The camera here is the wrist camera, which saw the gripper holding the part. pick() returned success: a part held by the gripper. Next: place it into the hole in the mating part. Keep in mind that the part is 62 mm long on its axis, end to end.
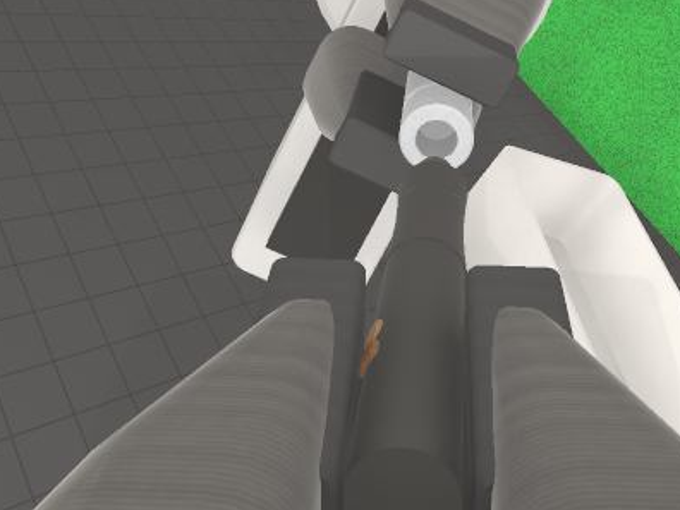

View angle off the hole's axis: 25°
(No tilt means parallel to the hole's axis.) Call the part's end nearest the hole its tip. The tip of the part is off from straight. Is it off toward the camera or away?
away
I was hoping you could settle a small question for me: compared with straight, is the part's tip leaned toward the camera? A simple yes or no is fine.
No
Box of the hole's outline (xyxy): [415, 120, 457, 159]
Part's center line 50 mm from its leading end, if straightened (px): [424, 438]
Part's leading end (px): [434, 173]
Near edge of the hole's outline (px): [437, 120]
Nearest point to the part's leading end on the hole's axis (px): [435, 156]
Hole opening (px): [436, 140]
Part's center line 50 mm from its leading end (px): [411, 399]
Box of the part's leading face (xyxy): [415, 155, 453, 191]
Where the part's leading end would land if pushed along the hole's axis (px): [435, 156]
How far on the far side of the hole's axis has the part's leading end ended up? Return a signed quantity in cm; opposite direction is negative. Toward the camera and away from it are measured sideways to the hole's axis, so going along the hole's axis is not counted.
0.3
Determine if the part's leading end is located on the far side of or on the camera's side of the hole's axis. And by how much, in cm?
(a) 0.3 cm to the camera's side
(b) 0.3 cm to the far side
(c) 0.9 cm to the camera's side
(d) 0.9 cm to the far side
b
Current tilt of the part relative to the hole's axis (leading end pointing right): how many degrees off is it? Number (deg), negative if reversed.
1
